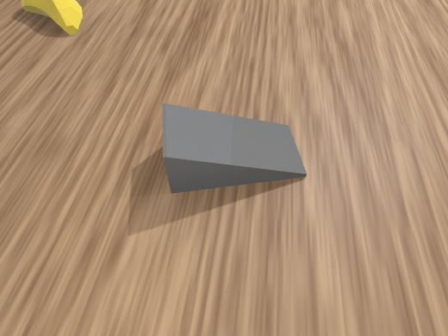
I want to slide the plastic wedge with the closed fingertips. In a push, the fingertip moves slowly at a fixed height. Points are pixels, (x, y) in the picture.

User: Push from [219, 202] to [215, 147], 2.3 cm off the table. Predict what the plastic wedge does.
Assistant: It slides along with almost no turn.
